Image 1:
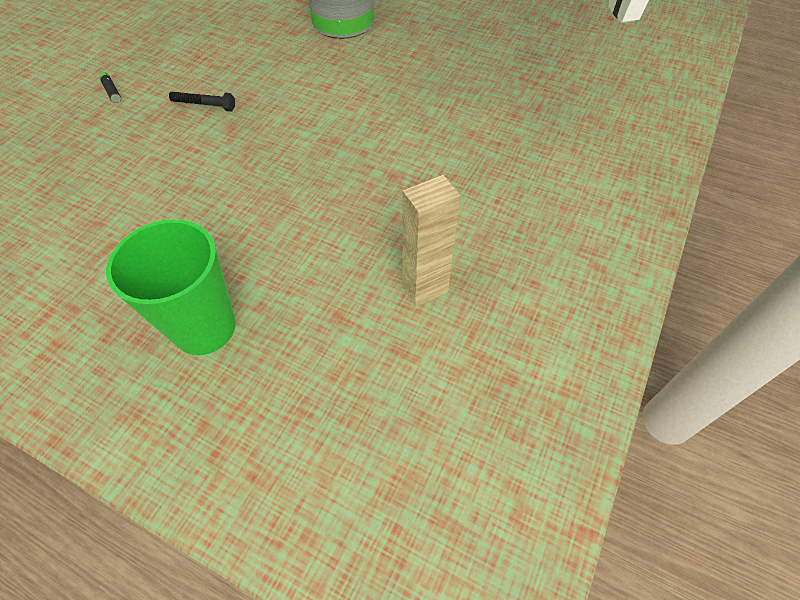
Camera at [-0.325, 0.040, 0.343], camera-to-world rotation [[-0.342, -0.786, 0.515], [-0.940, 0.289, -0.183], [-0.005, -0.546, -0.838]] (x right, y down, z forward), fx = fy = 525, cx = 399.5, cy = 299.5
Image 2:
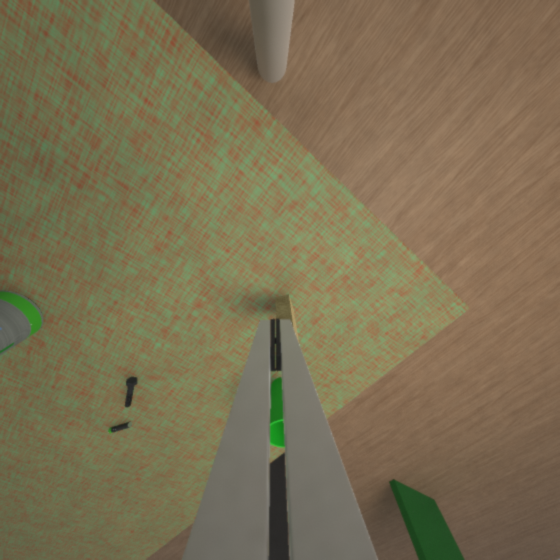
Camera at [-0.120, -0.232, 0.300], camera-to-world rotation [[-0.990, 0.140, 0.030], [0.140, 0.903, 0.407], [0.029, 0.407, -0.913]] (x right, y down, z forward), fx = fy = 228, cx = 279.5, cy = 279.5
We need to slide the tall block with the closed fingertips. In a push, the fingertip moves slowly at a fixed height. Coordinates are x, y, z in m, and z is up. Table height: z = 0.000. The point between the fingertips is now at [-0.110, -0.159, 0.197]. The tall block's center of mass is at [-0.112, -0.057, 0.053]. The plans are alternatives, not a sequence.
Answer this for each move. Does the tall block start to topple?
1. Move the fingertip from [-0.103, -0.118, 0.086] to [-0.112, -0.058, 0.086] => Yes.
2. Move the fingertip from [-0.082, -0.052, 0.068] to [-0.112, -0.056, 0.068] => Yes.
